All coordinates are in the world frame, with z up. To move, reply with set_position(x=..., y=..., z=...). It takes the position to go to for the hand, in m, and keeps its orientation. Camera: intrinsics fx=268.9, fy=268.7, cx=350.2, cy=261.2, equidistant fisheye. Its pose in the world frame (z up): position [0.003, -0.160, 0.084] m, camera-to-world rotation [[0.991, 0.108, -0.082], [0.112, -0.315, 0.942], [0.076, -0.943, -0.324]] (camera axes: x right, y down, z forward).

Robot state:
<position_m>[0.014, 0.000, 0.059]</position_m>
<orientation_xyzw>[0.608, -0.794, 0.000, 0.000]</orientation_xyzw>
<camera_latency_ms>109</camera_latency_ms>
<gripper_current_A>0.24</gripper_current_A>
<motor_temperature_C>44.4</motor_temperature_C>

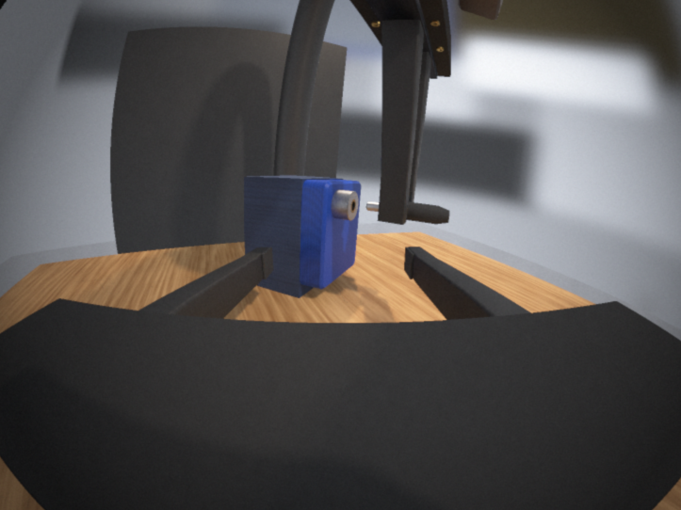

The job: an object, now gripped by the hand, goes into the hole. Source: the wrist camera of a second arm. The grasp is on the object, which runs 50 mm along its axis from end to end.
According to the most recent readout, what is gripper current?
0.24 A

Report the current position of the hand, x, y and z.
[0.014, 0.000, 0.059]
